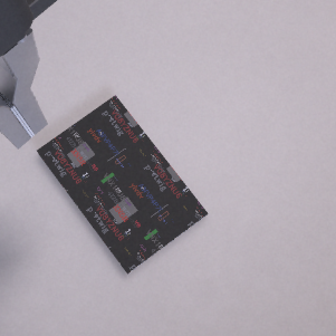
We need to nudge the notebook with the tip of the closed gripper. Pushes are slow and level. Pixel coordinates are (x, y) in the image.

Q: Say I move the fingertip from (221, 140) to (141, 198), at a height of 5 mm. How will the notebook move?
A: It slides, and turns clockwise by about 15° (seen from above).
